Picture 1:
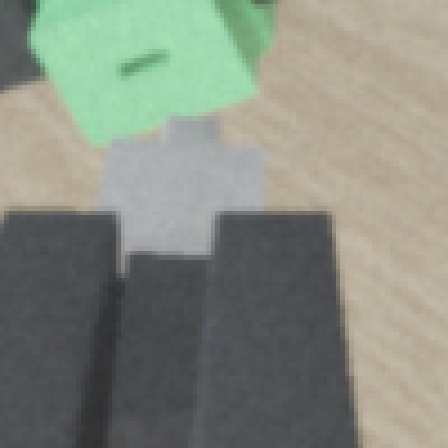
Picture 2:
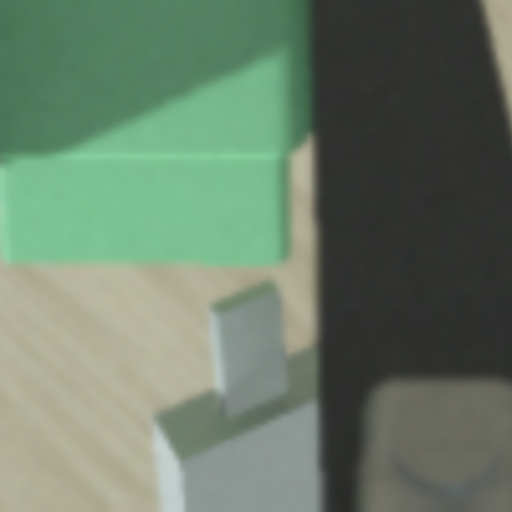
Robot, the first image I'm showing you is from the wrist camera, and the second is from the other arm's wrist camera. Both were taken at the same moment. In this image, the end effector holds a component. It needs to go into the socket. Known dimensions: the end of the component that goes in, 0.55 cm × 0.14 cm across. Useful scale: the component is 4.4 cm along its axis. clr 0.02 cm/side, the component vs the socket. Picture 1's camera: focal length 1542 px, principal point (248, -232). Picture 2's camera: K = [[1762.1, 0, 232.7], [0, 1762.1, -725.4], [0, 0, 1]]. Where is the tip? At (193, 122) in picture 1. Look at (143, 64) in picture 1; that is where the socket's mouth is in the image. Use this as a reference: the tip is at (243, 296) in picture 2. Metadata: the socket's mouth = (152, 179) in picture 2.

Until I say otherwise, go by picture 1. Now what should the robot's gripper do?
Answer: Tilt the component's back end 8° further from the camera, pivoting on its tip. Turn it 27° anticlockwise, as seen from its back end. Shift the component 6.0 mm to the left and 2.4 mm further from the camera. Then push it straight in.
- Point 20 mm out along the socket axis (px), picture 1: (117, 190)
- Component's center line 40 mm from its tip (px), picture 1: (156, 400)
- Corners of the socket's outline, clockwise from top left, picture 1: (113, 66), (165, 48), (172, 63), (121, 80)
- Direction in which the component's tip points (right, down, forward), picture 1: [0.03, -0.29, 0.96]
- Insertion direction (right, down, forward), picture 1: [0.06, -0.41, 0.91]
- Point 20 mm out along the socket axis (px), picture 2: (160, 411)
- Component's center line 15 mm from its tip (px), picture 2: (263, 482)
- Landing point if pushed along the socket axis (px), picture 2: (240, 166)
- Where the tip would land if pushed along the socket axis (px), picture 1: (202, 55)
